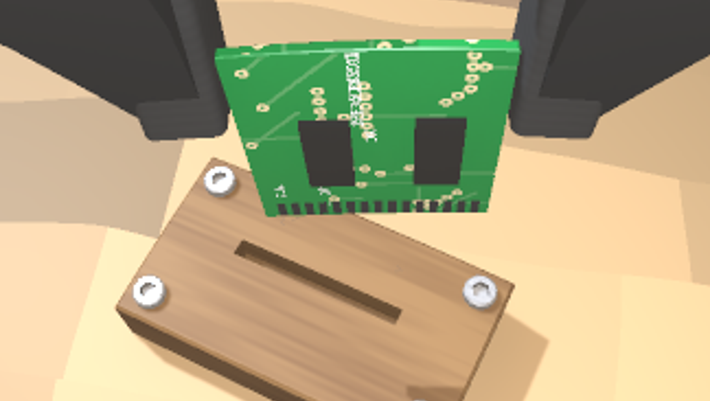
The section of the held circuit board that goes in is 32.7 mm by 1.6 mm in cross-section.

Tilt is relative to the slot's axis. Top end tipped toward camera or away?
toward
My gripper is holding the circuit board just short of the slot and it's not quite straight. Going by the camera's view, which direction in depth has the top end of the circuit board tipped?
Toward the camera
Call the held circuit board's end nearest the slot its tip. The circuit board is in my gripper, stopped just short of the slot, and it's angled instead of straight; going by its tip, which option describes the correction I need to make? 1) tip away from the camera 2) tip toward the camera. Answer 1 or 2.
2
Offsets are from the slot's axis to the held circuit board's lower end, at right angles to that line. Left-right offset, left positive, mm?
-10.5 mm
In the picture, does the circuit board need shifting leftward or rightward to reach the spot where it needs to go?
It needs shifting leftward.
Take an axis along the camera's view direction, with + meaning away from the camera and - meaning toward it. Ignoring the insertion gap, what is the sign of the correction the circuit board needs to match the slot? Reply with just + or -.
+
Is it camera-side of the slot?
Yes.
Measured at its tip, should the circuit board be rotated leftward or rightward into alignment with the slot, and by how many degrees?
Leftward, 3°
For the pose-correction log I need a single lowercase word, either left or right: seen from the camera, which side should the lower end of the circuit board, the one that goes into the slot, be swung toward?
left
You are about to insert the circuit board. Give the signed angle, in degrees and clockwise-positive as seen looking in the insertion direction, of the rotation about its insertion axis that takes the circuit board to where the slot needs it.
+26°
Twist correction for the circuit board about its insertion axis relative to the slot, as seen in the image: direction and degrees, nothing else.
clockwise 26°
